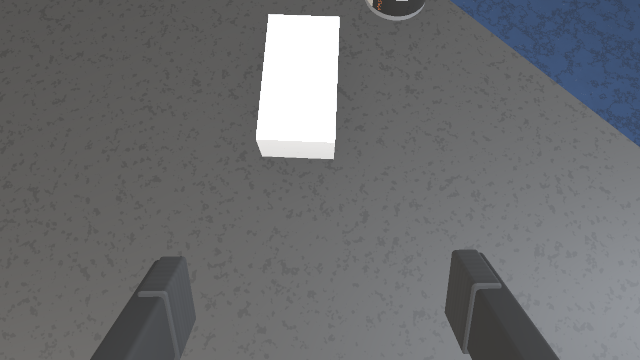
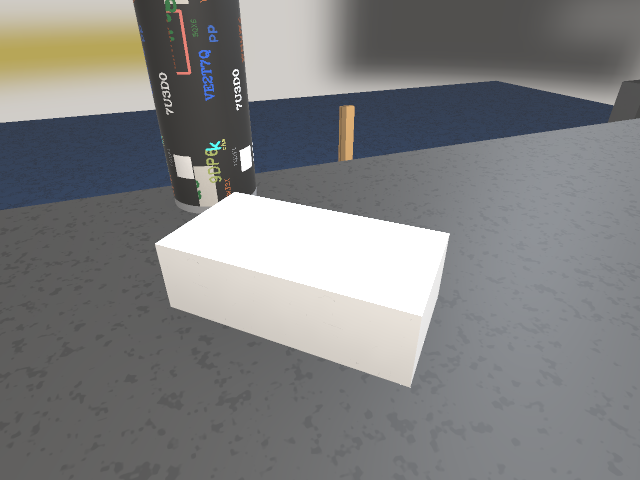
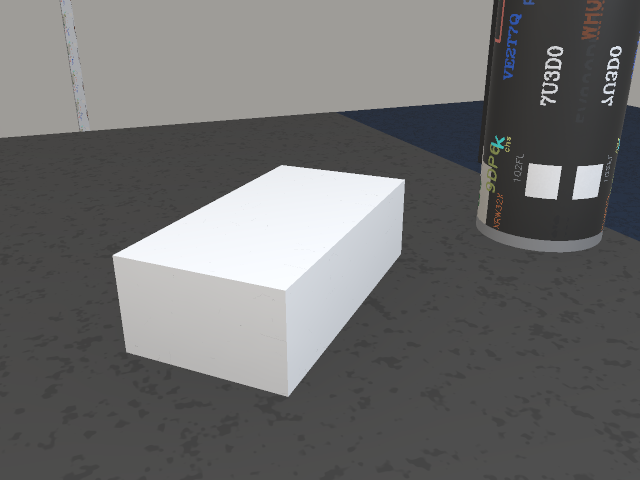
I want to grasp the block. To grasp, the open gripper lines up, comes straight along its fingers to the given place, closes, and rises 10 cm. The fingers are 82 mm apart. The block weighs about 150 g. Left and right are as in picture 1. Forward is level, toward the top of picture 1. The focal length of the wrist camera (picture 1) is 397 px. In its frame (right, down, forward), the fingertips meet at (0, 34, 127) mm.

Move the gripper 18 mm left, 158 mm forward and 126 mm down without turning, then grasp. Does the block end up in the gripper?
Yes.
